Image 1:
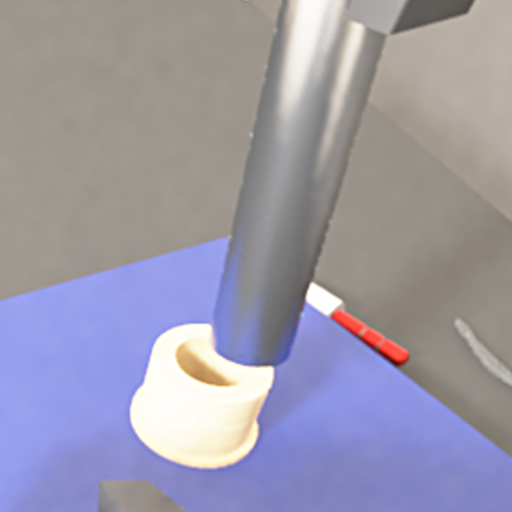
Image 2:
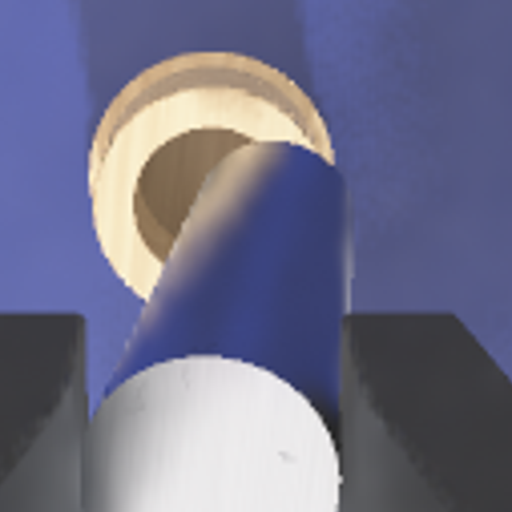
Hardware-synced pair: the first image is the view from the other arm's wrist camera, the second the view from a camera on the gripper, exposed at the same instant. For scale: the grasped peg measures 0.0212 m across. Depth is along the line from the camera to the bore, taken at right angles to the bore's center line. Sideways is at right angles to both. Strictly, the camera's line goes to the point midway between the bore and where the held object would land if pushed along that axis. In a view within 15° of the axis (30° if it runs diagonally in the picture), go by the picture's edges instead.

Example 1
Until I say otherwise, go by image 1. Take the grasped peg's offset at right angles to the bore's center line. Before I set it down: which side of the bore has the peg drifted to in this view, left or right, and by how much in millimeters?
Right, 7 millimeters
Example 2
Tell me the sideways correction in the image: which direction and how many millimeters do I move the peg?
Left, 7 mm
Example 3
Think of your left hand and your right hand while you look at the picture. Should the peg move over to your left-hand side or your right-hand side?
It should move over to the left-hand side.
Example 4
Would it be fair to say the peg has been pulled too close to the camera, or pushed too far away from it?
pulled
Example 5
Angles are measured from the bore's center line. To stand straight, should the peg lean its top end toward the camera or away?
toward
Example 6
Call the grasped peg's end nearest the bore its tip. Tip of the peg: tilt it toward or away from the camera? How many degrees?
Away, 2°
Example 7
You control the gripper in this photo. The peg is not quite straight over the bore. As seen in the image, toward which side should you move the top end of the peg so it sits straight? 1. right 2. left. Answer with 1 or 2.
1
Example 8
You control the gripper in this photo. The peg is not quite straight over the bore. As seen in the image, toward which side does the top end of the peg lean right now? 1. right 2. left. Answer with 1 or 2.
2
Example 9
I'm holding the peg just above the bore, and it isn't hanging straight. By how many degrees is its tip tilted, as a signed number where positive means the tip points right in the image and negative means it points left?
5°
